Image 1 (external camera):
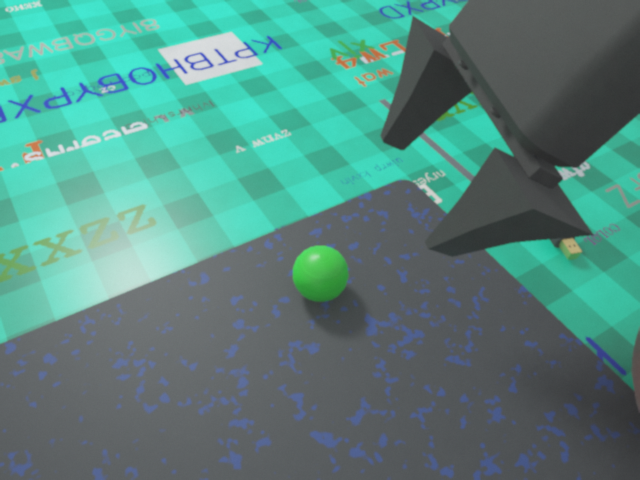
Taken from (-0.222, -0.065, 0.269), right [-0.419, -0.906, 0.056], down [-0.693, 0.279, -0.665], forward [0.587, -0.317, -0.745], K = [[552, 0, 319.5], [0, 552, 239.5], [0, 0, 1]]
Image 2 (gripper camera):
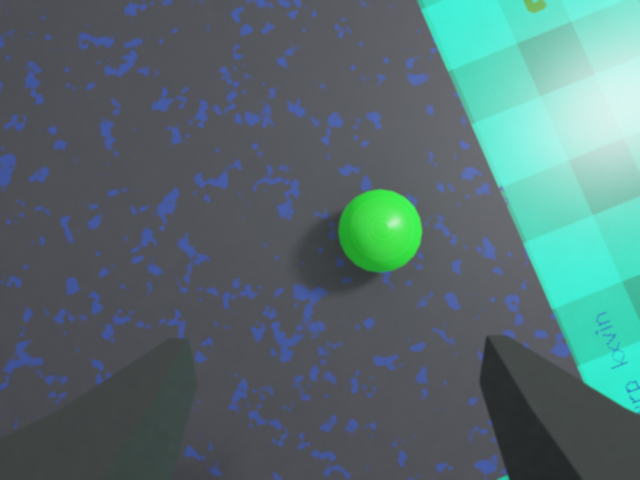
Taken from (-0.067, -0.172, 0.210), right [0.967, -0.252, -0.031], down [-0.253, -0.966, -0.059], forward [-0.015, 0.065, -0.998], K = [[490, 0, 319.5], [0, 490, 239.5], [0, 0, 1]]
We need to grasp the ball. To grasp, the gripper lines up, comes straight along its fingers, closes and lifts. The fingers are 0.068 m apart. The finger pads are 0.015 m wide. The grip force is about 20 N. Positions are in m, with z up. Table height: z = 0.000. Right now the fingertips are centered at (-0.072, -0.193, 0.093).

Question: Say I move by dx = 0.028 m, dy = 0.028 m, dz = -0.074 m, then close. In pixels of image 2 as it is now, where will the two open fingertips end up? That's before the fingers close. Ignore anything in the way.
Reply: (301, 237) and (476, 234)

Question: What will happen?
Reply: It's held firmly, and lifts cleanly.

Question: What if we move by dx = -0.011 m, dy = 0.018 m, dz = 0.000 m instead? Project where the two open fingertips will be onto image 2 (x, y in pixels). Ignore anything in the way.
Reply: (131, 298) and (416, 295)

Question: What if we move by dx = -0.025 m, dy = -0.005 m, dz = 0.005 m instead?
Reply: (84, 413) and (385, 412)
